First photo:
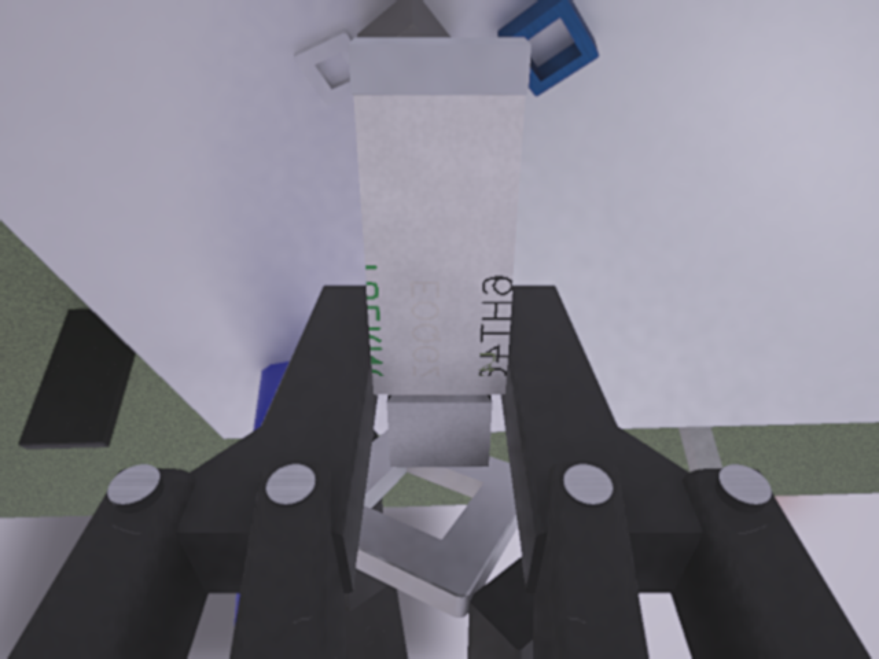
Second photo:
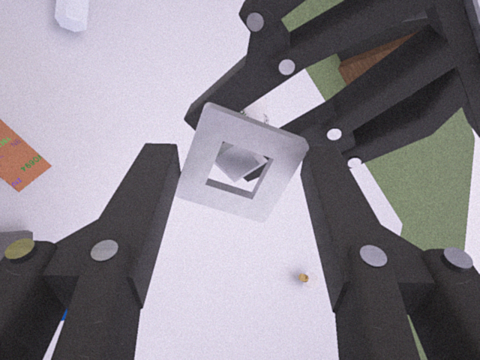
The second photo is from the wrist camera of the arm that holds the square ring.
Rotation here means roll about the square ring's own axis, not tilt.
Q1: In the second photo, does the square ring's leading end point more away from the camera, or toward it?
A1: Away
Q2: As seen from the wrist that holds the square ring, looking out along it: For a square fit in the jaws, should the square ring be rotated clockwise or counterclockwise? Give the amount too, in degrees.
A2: 21 deg counterclockwise
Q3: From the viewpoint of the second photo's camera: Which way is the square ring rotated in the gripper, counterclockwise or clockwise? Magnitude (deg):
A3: 21 deg clockwise
